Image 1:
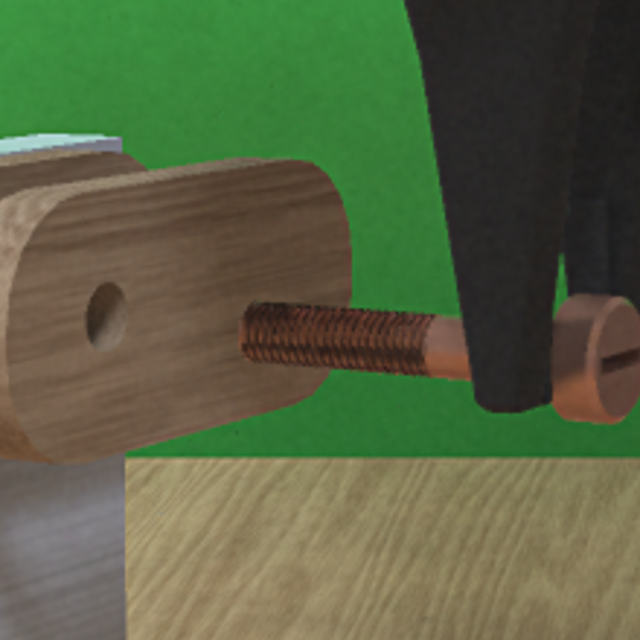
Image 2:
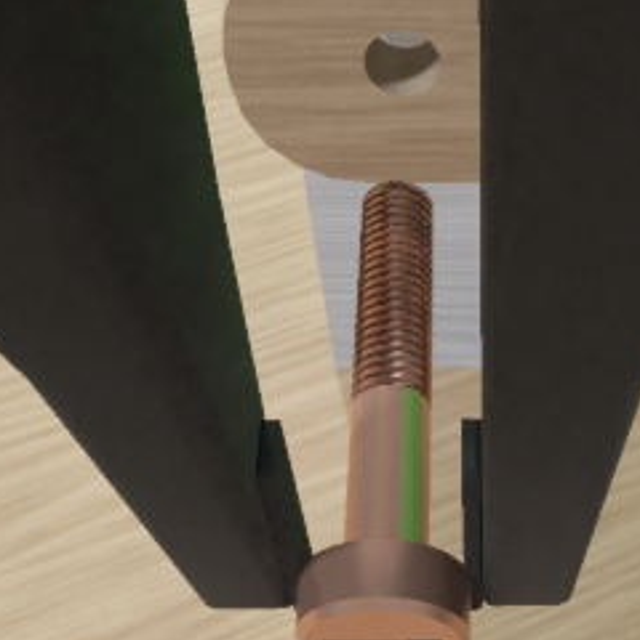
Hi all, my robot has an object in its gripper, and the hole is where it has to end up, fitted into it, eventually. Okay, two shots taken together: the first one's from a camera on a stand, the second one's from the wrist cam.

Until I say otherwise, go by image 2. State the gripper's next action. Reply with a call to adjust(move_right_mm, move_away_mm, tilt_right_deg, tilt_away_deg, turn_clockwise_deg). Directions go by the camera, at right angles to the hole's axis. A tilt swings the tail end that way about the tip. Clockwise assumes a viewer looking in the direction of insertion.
adjust(0.0, -0.3, 0, 0, 0)
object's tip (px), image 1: (254, 331)
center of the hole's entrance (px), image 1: (106, 317)
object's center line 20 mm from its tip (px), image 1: (433, 345)
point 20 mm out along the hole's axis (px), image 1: (277, 329)
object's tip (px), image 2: (398, 206)
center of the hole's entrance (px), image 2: (402, 63)
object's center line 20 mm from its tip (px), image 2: (391, 402)
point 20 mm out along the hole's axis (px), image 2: (396, 226)
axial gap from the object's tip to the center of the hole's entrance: 17 mm
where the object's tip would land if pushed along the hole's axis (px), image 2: (402, 67)
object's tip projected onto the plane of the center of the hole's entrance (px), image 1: (106, 320)
